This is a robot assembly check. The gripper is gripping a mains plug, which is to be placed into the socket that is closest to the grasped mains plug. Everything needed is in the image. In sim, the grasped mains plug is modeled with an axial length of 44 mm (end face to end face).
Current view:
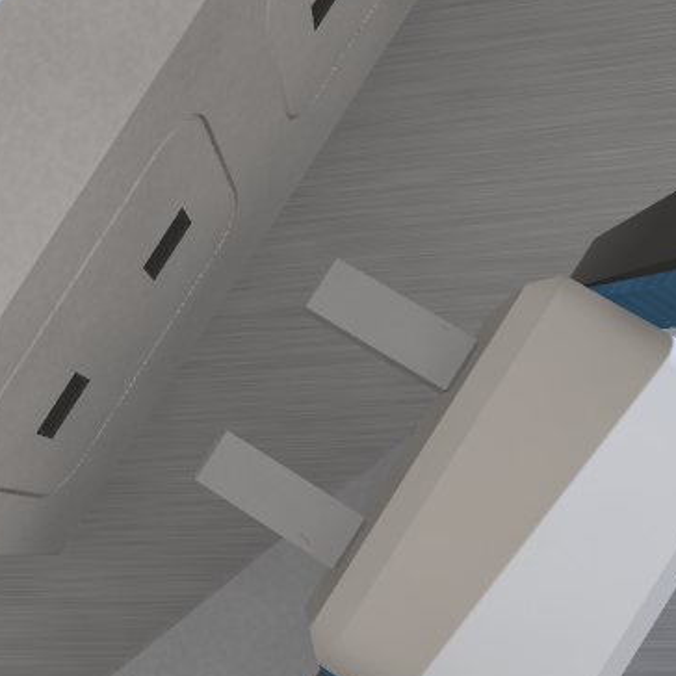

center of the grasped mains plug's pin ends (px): (262, 368)
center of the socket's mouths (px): (115, 325)
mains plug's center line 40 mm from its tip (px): (597, 574)
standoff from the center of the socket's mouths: 17 mm
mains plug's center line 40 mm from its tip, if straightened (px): (609, 578)
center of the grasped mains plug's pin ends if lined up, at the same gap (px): (241, 403)
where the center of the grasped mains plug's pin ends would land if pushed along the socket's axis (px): (135, 291)
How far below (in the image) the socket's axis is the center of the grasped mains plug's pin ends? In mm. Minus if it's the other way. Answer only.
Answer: -5
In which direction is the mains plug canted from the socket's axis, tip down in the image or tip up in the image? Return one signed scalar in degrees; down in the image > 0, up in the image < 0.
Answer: 0
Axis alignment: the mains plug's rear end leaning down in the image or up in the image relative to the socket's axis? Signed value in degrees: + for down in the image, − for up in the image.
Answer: 0
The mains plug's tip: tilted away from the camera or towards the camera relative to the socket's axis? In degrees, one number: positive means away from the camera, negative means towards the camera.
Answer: -7
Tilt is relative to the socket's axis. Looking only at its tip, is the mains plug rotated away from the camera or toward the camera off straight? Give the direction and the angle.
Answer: Toward the camera, 7°
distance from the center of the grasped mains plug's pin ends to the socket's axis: 5 mm
